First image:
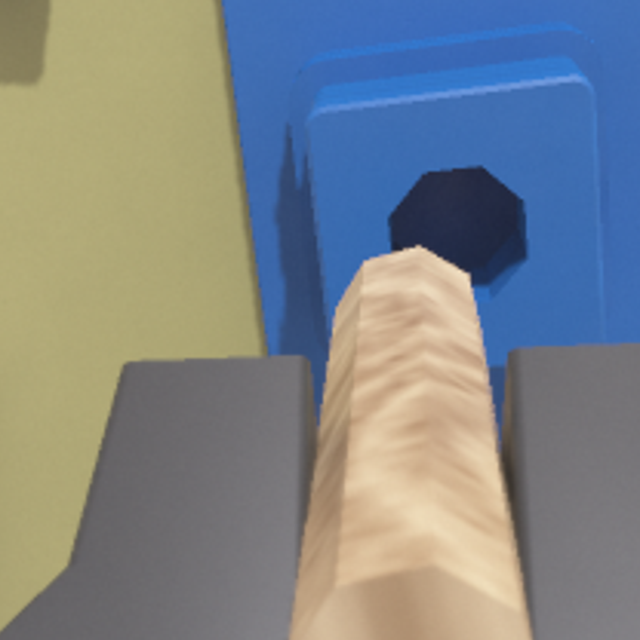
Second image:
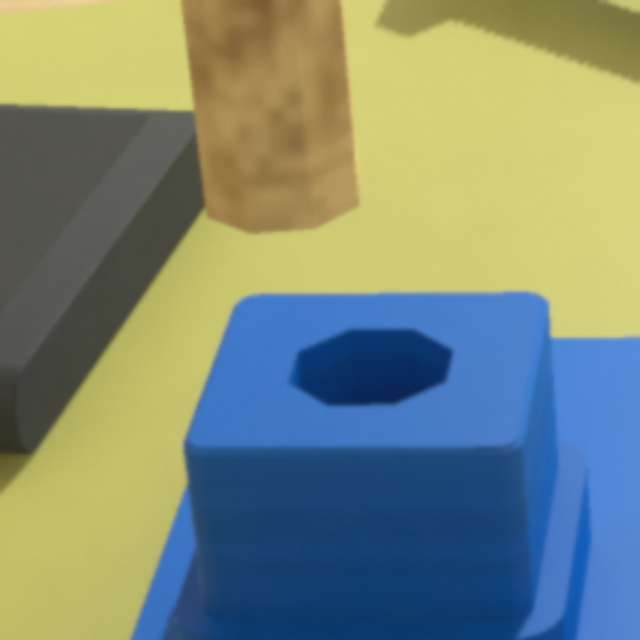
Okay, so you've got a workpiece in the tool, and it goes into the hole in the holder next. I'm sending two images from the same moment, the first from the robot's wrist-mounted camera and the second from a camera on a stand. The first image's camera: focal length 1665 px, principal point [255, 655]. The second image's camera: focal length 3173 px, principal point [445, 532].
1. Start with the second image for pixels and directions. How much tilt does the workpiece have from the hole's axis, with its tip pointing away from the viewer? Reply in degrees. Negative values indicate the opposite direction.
0

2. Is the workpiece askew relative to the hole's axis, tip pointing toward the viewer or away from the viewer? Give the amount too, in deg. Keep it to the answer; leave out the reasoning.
0°

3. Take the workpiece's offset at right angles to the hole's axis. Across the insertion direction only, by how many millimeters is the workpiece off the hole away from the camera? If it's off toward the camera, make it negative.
-1.6 mm

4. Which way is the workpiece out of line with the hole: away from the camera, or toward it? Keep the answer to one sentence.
It is out of line toward the camera.

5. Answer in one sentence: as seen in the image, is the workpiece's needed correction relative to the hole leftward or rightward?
Its needed correction is rightward.

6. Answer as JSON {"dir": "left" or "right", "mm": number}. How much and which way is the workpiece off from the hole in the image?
{"dir": "left", "mm": 4.5}
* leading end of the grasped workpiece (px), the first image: [408, 318]
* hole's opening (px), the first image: [458, 237]
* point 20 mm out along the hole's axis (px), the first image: [467, 301]
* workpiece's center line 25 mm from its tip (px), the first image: [409, 428]
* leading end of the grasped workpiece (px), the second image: [283, 198]
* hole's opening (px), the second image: [371, 366]
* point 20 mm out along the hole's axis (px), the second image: [345, 87]
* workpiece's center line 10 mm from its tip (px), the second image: [268, 51]
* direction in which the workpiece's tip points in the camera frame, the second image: [0.07, 0.85, 0.52]
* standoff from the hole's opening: 13.5 mm
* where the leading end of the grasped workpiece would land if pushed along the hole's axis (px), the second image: [303, 384]
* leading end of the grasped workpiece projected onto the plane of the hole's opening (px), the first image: [407, 274]
